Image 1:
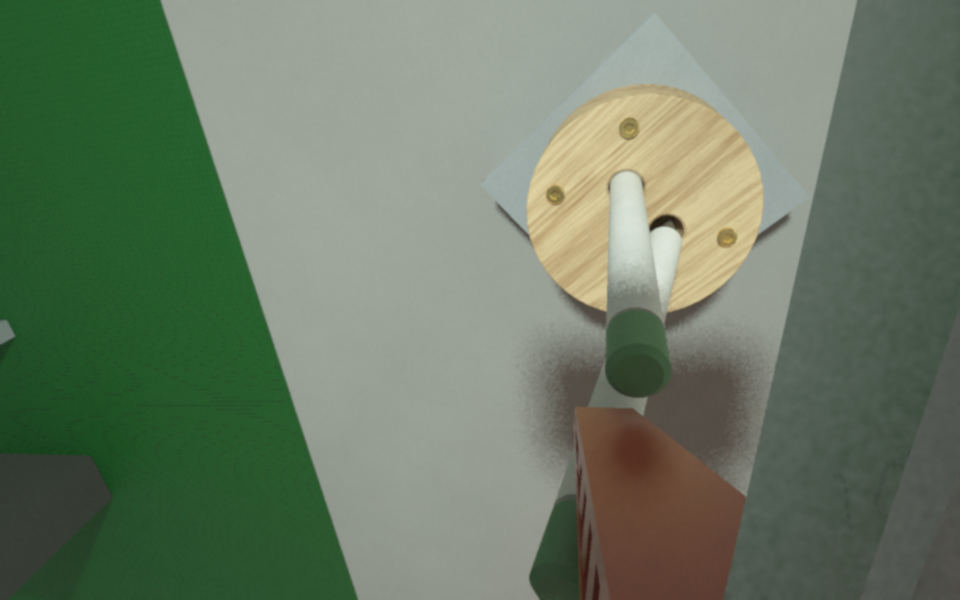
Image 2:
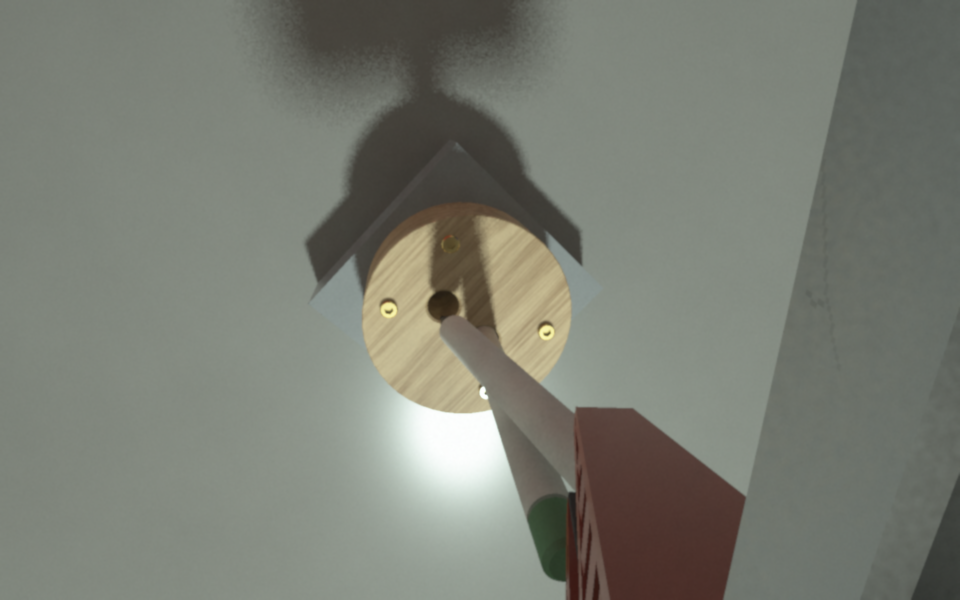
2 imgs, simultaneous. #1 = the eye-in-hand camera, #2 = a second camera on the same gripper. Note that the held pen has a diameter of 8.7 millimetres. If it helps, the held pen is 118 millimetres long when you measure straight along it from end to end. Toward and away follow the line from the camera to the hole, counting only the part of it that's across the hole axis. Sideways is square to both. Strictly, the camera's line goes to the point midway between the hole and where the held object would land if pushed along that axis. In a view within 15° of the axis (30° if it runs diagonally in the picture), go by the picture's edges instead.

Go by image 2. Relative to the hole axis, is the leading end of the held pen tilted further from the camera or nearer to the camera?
further
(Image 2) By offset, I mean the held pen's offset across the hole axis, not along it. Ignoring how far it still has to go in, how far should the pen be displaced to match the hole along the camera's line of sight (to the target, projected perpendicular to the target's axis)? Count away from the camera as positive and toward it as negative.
-3 mm
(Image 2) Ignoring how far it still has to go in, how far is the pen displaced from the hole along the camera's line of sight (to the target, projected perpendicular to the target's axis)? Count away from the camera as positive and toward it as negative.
+3 mm
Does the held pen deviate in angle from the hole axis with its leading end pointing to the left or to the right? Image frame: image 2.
left
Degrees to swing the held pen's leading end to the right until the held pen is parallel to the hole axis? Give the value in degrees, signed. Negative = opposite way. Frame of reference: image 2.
+10.7
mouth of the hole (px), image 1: (666, 232)
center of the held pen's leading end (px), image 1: (670, 221)
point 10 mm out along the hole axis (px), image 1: (669, 244)
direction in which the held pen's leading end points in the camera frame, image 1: [0.36, -0.48, 0.80]
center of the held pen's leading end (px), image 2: (441, 317)
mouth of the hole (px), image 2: (443, 306)
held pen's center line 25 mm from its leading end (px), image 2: (465, 340)
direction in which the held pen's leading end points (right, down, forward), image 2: [-0.31, -0.21, 0.93]
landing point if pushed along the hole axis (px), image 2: (441, 317)
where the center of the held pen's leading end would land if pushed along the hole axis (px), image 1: (670, 220)
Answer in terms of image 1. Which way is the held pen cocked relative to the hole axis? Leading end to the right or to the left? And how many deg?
10.9° right
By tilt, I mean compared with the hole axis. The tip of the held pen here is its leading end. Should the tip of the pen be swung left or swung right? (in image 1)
It should be swung left.
